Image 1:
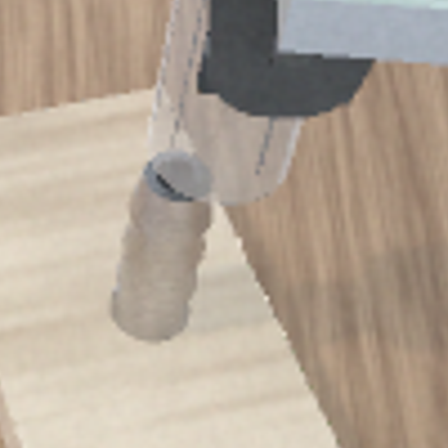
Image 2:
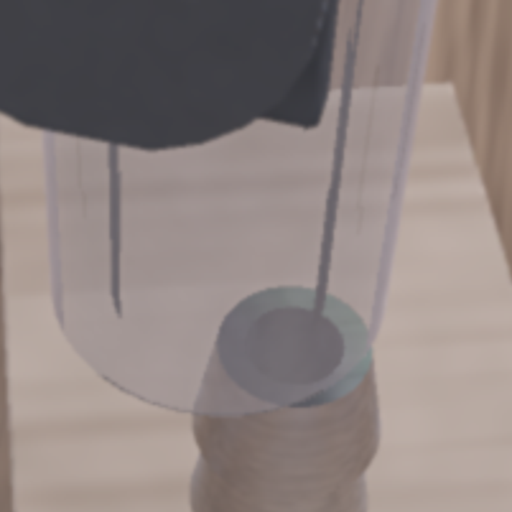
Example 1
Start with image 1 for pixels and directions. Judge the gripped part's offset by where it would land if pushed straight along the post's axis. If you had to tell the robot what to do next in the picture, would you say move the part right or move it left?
I'd say move it left.
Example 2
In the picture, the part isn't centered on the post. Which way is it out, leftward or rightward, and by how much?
Rightward, 3.5 mm
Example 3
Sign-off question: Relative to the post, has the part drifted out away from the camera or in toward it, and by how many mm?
Out away from the camera, 1.3 mm
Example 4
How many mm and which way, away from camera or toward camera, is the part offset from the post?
1.3 mm away from the camera.
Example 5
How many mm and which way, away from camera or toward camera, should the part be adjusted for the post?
1.3 mm toward the camera.
